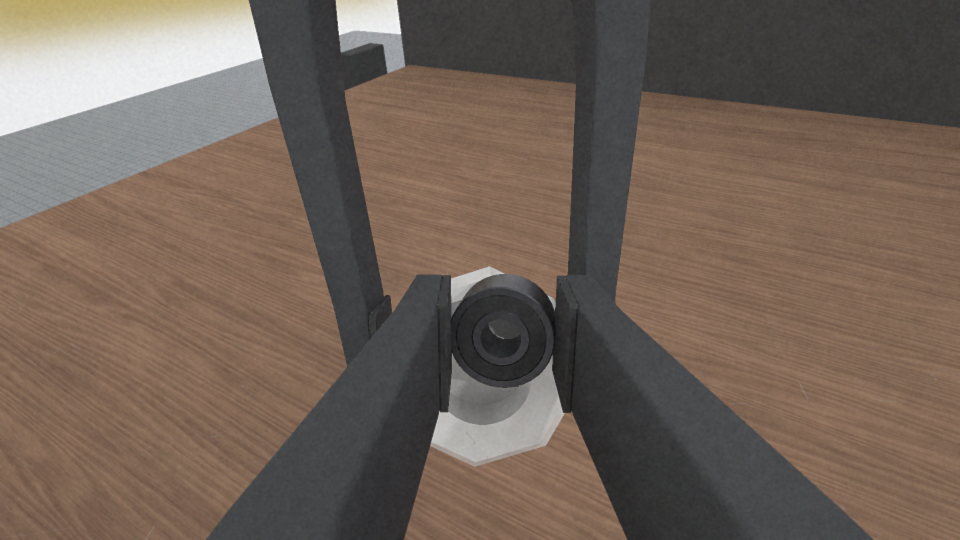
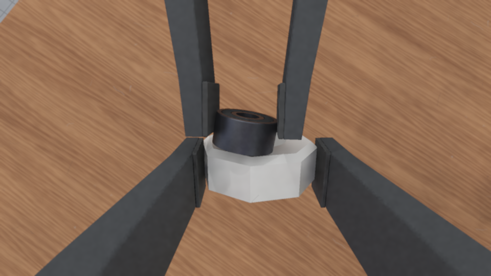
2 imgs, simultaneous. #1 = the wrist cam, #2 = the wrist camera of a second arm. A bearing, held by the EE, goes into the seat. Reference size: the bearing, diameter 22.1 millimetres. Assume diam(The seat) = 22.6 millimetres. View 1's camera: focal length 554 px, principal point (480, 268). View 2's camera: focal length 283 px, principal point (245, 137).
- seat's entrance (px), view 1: (482, 379)
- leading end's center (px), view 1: (506, 321)
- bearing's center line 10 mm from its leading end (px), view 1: (501, 337)
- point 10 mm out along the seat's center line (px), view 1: (483, 398)
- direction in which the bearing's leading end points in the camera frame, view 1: [0.15, -0.23, 0.96]
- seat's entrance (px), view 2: (258, 138)
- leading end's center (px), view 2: (242, 145)
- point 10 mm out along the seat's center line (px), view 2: (259, 114)
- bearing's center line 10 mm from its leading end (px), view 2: (247, 118)
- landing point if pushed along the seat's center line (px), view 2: (242, 150)
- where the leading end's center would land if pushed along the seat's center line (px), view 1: (506, 319)

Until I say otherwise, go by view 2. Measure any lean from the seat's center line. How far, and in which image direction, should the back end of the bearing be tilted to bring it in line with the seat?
9° to the left

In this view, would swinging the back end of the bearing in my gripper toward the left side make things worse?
No

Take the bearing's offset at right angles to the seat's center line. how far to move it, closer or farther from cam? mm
farther, 14.4 mm

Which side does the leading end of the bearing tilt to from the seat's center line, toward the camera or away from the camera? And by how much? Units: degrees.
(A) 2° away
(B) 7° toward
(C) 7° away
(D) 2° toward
D

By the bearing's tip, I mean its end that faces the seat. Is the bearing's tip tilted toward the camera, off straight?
Yes.

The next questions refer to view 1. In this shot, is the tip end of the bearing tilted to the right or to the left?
It's tilted to the right.
